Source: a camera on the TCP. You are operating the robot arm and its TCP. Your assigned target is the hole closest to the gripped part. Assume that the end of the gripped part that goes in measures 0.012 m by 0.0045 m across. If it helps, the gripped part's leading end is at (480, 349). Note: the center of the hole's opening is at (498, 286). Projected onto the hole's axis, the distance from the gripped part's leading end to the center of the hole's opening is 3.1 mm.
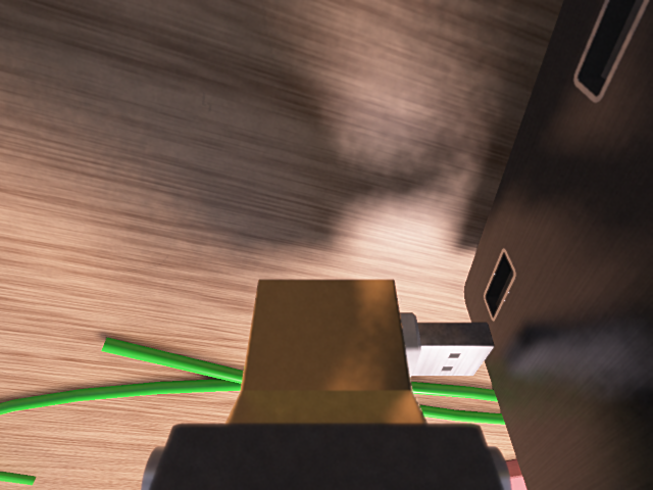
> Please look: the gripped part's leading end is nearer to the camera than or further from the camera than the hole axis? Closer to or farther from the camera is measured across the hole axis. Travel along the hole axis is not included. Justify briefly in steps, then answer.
Tip at (480, 349), hole at (498, 286)
Gap along the axis ≈ 3.1 mm
Pushed straight in, it lands at (498, 349)
Its miss has a component of 7.4 px further from the camera
Scale that way ≈ 2.41 px/mm
Offset = 7.4 / 2.41 = 3.1 mm
Final answer: further
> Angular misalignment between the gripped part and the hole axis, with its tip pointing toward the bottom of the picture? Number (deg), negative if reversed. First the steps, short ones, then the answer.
Tip at (480, 349)
10 mm back along its center line: (423, 349)
If it were straight, that would be at (423, 352)
The difference has a component of 2.2 px toward the top of the picture
At about 5.97 px/mm, that's 2.2 / 5.97 = 0.4 mm
Its tail end leans asin(0.4 / 10) = 2° that way, so its tip points toward the bottom of the picture
Final answer: 2
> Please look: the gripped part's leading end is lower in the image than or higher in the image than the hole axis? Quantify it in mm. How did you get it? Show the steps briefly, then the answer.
Tip at (480, 349), hole at (498, 286)
Gap along the axis ≈ 3.1 mm
Pushed straight in, it lands at (498, 349)
Its miss has a component of 63.2 px toward the bottom of the picture
Scale that way ≈ 5.93 px/mm
Offset = 63.2 / 5.93 = 10.7 mm
Final answer: 10.7 mm lower
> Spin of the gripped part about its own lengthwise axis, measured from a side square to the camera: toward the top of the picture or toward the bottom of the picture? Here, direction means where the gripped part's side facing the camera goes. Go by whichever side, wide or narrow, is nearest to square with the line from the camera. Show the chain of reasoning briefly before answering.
Across its tip, its midline runs from (477, 338) to (484, 362)
Square to the camera, that would run from (479, 336) to (482, 363)
So it's rolled about 25° toward the top of the picture
Final answer: up
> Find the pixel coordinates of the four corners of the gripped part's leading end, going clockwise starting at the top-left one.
(488, 321), (495, 346), (474, 376), (468, 352)
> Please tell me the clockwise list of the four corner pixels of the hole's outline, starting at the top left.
(504, 250), (514, 273), (493, 319), (484, 296)
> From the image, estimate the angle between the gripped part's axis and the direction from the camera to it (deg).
70
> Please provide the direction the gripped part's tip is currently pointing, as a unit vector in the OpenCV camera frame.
[1.00, 0.00, 0.00]
